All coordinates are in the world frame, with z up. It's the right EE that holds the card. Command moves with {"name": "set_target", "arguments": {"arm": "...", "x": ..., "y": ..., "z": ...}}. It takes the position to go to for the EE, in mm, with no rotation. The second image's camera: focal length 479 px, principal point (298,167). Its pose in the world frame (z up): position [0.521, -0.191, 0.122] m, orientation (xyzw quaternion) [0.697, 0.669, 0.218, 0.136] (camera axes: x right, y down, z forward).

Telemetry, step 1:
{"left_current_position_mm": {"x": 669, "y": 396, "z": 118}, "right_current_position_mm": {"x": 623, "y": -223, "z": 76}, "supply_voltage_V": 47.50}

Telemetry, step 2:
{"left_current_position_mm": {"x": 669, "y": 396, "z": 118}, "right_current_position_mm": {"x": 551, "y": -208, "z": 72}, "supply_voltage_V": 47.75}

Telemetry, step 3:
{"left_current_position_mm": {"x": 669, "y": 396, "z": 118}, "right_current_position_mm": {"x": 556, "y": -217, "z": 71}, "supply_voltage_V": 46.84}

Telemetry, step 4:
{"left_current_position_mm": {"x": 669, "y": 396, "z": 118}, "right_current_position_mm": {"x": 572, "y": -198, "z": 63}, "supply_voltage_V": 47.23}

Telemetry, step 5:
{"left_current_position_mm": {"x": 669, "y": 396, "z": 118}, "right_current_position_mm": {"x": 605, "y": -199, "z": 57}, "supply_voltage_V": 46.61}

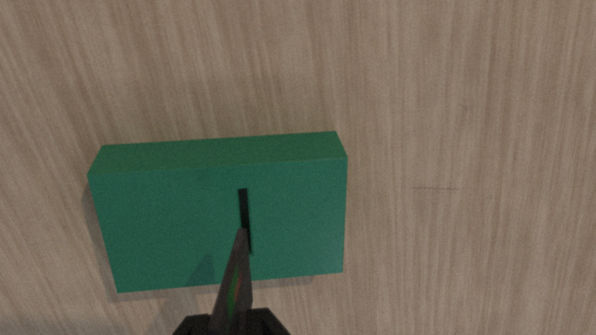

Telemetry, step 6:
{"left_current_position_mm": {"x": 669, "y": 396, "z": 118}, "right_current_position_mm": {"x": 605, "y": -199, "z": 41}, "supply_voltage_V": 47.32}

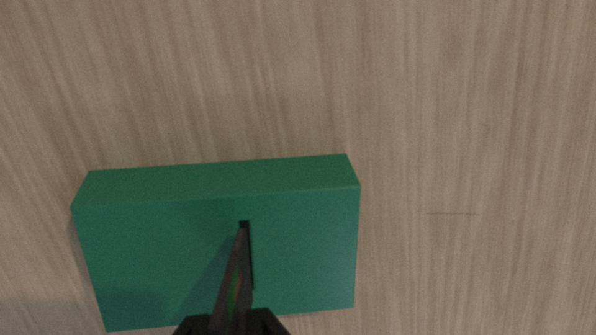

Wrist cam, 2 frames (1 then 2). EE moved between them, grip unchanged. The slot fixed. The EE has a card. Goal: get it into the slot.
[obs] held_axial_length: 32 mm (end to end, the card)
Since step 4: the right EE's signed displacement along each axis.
{"x": 33, "y": -1, "z": -22}

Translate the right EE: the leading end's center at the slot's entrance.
{"name": "set_target", "arguments": {"arm": "right", "x": 608, "y": -199, "z": 35}}

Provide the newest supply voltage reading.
47.32 V
